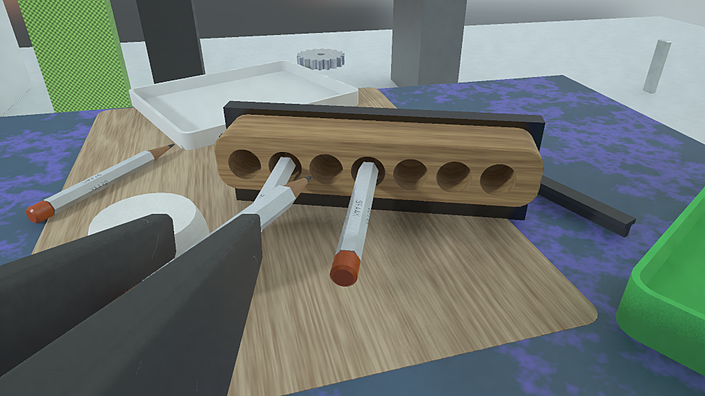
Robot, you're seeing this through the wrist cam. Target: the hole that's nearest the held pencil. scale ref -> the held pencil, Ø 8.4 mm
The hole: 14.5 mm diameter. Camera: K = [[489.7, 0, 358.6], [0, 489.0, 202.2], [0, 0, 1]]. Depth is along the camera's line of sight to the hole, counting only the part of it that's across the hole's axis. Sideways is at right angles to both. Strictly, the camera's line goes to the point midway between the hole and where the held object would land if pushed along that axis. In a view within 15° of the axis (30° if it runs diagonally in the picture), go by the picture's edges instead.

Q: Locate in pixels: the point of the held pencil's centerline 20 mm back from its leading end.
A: (284, 196)
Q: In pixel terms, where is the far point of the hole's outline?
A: (320, 183)
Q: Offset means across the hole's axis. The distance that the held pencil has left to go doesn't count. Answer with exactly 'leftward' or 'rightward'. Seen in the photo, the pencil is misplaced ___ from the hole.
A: leftward
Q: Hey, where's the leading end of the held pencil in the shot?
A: (310, 176)
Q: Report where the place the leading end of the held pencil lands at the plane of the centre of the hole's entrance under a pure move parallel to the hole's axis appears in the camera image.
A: (322, 149)
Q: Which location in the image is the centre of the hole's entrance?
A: (326, 169)
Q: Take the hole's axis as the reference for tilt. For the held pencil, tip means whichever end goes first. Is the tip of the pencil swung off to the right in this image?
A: Yes.
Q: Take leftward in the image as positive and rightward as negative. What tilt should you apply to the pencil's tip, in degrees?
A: 15.7°
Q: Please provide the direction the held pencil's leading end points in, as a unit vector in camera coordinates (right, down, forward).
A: [0.36, -0.38, 0.85]
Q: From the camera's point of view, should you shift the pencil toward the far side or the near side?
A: The far side
